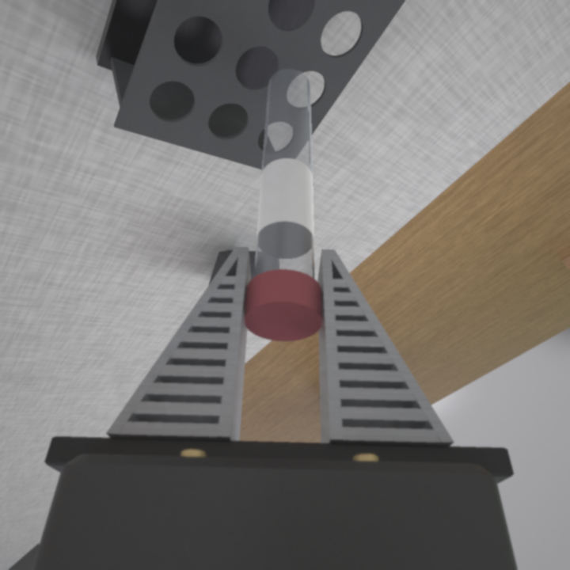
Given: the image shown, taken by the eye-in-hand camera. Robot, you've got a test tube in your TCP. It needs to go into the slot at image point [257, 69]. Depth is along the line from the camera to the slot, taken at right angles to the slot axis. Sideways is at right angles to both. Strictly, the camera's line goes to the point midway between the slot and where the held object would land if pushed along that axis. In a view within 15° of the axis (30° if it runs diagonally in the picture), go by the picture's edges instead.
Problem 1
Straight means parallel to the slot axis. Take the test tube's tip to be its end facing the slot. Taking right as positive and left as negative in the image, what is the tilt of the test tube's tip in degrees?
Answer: 17°

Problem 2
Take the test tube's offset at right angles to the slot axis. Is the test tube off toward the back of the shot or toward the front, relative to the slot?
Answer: Toward the back

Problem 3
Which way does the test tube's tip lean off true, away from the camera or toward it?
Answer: Away

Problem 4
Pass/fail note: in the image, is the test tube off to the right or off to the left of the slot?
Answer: Off to the right

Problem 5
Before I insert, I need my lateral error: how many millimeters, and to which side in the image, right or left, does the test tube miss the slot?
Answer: 8.0 mm, right

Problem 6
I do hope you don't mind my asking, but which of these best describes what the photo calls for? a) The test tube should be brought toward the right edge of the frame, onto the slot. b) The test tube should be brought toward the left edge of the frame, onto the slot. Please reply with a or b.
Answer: b
